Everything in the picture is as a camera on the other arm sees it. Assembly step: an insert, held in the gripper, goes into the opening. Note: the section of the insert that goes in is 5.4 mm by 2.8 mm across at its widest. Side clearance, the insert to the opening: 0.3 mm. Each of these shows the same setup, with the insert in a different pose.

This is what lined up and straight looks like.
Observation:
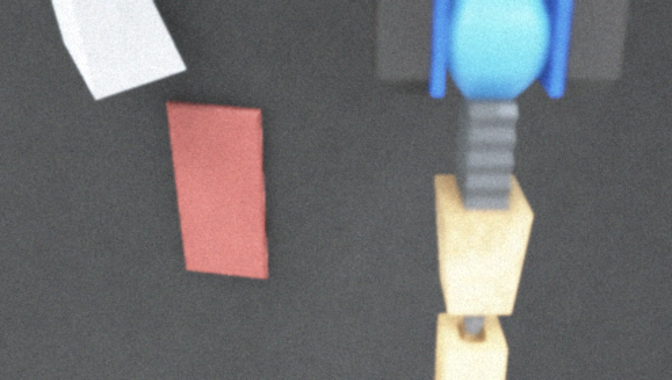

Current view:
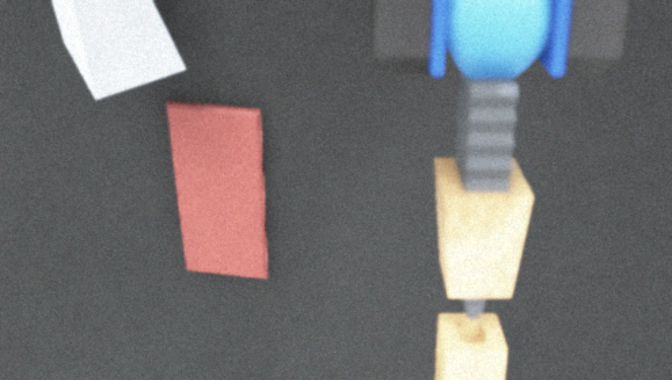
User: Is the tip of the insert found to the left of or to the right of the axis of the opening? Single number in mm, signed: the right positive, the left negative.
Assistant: 0
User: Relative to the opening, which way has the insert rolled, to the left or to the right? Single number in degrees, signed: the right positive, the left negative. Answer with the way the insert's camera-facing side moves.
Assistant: 0
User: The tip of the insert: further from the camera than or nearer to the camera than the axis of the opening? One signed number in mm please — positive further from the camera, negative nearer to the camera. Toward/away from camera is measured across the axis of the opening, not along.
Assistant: 0
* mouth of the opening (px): (471, 331)
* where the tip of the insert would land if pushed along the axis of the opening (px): (470, 332)
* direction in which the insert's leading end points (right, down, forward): [0.00, 0.89, 0.46]

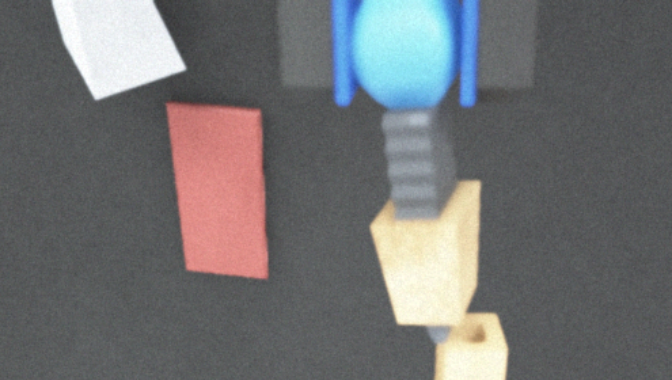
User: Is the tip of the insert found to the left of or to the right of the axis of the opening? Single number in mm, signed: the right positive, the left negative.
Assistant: -4
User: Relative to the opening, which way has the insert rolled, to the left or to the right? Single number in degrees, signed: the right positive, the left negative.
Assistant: -17
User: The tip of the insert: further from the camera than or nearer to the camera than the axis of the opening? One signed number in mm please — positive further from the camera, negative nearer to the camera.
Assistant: -3
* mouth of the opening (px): (471, 331)
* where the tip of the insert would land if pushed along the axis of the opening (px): (441, 340)
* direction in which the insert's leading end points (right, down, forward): [0.14, 0.88, 0.45]

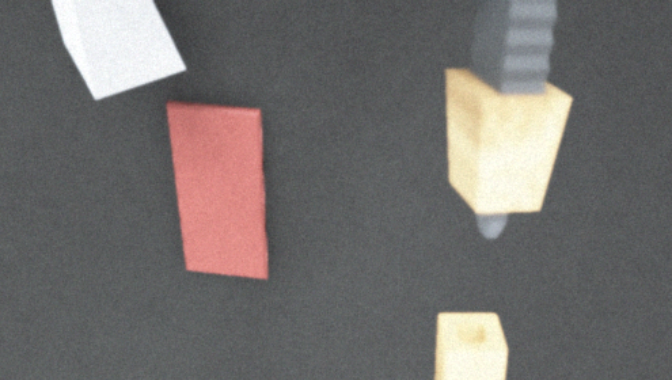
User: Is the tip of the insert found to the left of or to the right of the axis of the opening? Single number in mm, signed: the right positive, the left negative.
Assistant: 1
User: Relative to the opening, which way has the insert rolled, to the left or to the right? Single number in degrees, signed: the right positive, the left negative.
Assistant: 11
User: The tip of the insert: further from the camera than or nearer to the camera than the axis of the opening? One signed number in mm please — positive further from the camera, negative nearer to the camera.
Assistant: 0
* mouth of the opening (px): (471, 331)
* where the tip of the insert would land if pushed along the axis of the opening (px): (481, 333)
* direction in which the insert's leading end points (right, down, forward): [-0.04, 0.89, 0.46]

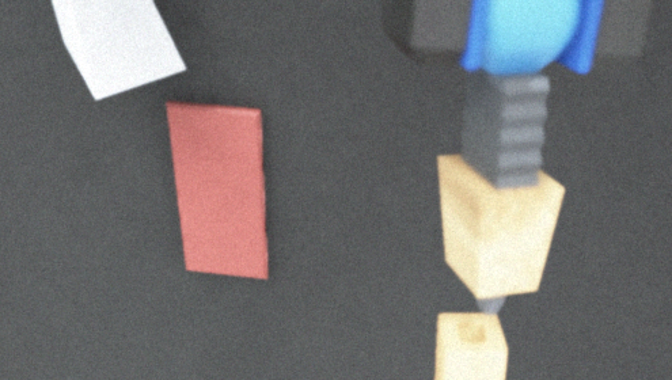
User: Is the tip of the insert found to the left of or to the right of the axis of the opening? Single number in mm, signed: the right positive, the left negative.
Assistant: 2
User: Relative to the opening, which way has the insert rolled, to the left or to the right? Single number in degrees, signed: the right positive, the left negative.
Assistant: 15
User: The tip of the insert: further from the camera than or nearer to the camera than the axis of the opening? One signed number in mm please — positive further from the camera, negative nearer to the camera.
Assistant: -1
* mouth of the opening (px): (471, 331)
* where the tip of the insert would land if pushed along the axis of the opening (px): (485, 335)
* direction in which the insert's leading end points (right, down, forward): [0.00, 0.87, 0.49]

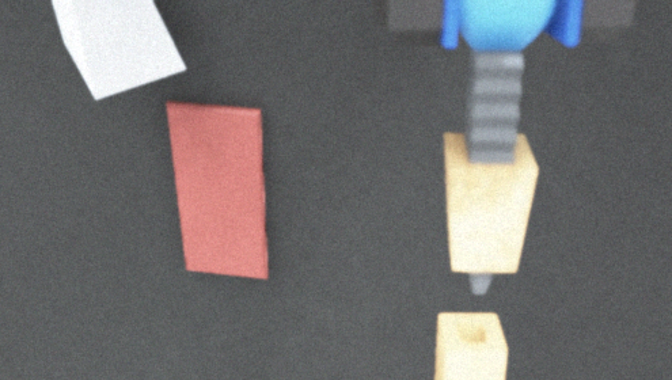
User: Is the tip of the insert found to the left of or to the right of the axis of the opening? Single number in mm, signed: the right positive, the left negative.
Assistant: 0
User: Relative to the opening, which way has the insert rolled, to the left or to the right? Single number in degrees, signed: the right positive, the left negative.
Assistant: -3
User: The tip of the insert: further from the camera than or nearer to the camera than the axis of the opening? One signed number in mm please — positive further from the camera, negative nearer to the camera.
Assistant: 2
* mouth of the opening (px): (471, 331)
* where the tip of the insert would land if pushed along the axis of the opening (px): (475, 326)
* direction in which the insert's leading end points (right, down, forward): [0.00, 0.89, 0.46]

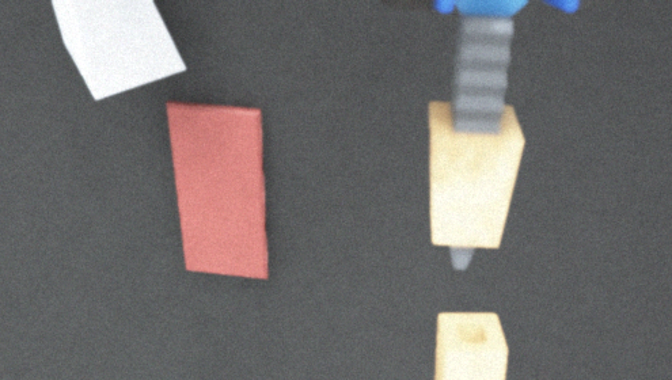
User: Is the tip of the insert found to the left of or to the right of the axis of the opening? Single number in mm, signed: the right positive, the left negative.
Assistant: -2
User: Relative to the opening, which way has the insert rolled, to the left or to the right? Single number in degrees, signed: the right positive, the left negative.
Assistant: -3
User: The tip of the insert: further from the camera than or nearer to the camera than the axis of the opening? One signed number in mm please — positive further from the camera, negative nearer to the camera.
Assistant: 0
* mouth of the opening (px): (471, 331)
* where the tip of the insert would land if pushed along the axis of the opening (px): (455, 331)
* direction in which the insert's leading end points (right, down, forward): [-0.04, 0.88, 0.48]

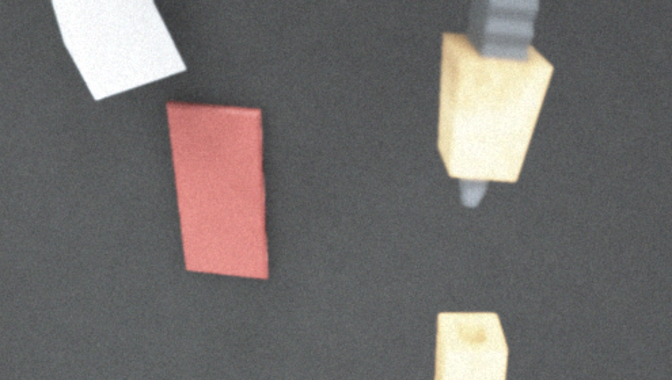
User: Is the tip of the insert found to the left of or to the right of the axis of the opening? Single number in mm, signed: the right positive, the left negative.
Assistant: -1
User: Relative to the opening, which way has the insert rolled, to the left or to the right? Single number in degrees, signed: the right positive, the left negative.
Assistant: 2
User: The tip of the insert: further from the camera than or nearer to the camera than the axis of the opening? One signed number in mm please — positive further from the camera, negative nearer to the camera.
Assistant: 1
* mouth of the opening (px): (471, 331)
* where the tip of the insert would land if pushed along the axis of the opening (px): (460, 328)
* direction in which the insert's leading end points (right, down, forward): [-0.10, 0.88, 0.46]
